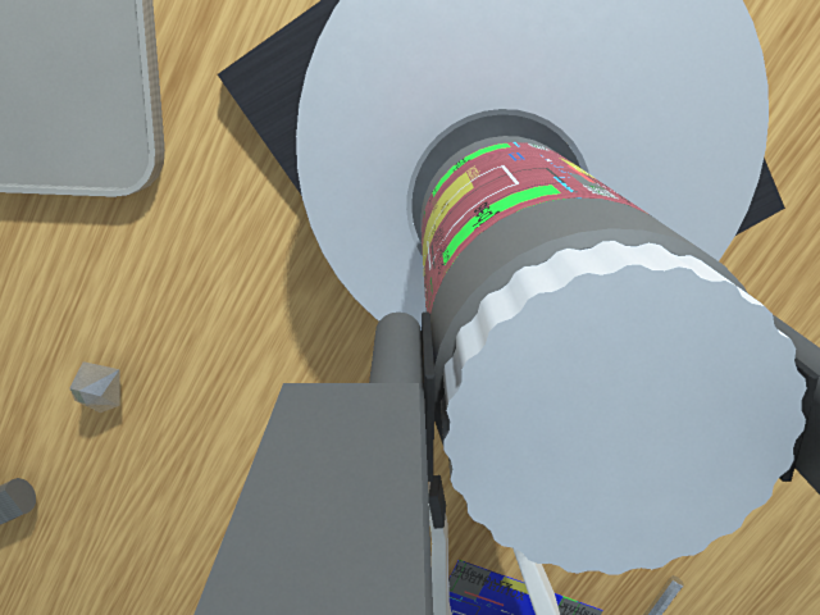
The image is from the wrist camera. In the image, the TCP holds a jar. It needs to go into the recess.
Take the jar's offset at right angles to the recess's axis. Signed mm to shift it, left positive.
-1 mm
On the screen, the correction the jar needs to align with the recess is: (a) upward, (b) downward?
(a) upward
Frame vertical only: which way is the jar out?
Toward the bottom
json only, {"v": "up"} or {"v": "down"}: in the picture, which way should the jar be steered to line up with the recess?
{"v": "up"}
